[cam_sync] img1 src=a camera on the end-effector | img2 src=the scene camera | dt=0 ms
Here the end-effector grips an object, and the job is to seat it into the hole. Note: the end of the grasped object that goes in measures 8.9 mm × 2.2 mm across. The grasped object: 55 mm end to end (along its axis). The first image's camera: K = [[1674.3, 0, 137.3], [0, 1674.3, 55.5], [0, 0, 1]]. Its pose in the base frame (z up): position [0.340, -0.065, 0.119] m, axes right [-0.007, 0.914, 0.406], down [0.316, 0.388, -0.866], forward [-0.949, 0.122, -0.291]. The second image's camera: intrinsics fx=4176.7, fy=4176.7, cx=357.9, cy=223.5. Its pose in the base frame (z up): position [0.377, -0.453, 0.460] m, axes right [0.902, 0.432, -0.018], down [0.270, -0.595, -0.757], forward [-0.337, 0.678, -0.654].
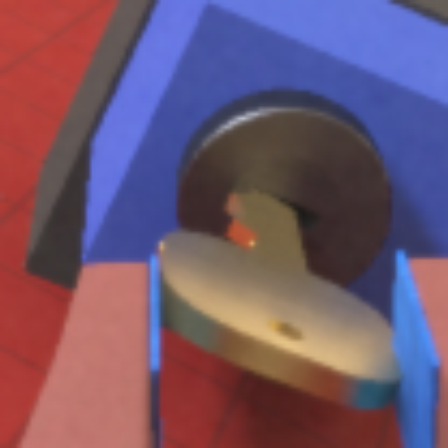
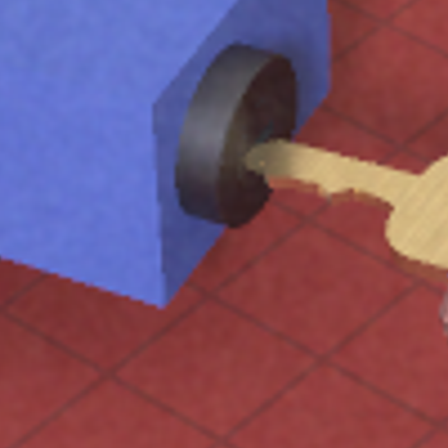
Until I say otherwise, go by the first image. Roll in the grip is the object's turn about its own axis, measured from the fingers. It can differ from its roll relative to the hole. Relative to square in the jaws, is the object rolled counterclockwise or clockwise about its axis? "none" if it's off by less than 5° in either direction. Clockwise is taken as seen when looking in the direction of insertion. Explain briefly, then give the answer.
Across its tip, its midline runs from [247, 195] to [266, 203]
Square in the fingers, that would run from [247, 199] to [267, 199]
So it's rolled about 23° clockwise
Final answer: clockwise
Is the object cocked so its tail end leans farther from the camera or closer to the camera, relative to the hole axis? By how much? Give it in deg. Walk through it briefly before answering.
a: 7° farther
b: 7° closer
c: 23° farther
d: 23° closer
If it were straight, the object would be seen about 24° from end-on
It's seen about 17° from end-on
Its tail end leans 24 - 17 = 7° closer to the camera, so its tip points farther from the camera
Final answer: b
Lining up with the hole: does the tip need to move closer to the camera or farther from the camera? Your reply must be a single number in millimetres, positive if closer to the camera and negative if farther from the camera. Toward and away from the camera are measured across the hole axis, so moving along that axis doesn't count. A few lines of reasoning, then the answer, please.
The first image: tip at [257, 199], hole at [284, 210]
The second image: tip at [249, 157], hole at [259, 142]
Let g be the gap along the axis, d the offset away from the first image's camera, and s the offset to the right in the first image
s ≈ -3.3 mm
In the first image it looks -2.0 mm out along the axis: 0.41 g + 0.91 d + 0.02 s = -2.0
In the second image it looks -0.8 mm out along the axis: 0.93 g + 0.36 d + 0.08 s = -0.8
Solving: g = 0.3 mm, d = -2.3 mm
Final answer: -2.3
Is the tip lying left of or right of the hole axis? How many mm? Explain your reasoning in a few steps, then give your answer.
Tip at [257, 199], hole at [284, 210]
Gap along the axis ≈ 0.3 mm
Pushed straight in, it lands at [257, 198]
Its miss has a component of 25.3 px left
Scale that way ≈ 7.76 px/mm
Offset = 25.3 / 7.76 = 3.3 mm
Final answer: left, 3.3 mm
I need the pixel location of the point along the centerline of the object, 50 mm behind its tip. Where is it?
[279, 345]
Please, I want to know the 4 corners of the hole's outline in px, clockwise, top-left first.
[256, 187], [321, 214], [312, 232], [247, 205]
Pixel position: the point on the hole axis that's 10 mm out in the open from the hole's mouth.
[291, 242]
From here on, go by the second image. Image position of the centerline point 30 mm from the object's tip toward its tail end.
[419, 202]
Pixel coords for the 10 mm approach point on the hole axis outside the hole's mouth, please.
[317, 159]
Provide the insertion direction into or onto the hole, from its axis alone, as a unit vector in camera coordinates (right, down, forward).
[-0.90, -0.27, 0.34]
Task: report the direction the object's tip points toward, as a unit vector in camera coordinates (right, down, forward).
[-0.87, -0.23, 0.44]
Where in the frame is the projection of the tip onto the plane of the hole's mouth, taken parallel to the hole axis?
[247, 157]
